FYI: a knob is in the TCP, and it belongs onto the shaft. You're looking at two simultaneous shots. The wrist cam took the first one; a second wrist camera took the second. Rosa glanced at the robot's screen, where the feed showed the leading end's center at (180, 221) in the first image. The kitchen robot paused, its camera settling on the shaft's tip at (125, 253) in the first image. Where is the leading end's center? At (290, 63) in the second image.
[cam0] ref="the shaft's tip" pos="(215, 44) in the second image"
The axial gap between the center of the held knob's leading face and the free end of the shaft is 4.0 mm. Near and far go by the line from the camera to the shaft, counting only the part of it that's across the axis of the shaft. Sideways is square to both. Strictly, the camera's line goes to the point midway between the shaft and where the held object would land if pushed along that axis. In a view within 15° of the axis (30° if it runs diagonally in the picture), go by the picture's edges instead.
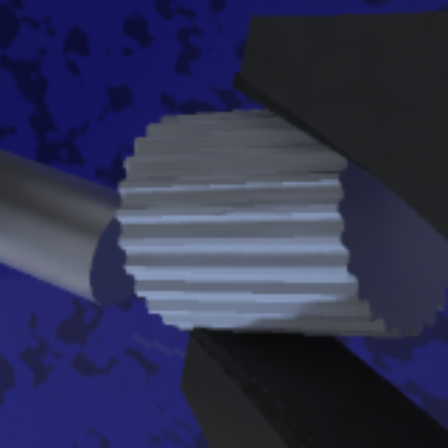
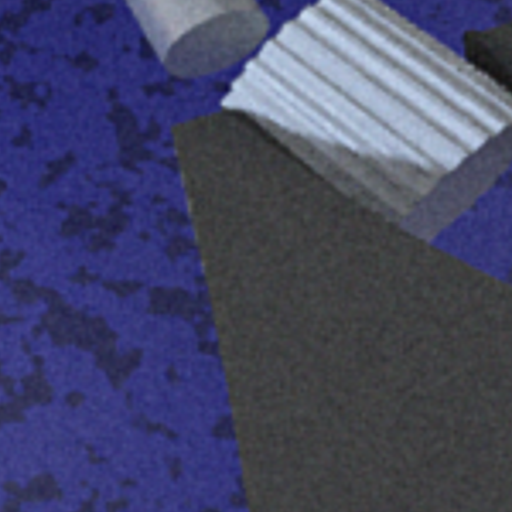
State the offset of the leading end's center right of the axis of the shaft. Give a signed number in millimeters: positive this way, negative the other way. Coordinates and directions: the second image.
4.1
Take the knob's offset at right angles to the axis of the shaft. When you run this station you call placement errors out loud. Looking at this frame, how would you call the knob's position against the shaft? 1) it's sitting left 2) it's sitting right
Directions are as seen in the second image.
2
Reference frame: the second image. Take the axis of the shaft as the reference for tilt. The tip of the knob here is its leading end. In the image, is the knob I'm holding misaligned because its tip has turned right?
No
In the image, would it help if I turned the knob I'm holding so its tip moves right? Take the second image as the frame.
Yes
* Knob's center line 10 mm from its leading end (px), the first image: (314, 219)
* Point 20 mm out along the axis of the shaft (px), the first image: (387, 355)
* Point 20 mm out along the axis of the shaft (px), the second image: (337, 242)
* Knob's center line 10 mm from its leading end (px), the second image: (393, 143)
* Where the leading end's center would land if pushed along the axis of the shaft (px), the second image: (266, 27)
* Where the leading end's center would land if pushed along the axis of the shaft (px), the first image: (132, 204)
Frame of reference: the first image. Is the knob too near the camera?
Yes
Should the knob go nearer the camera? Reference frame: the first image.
No
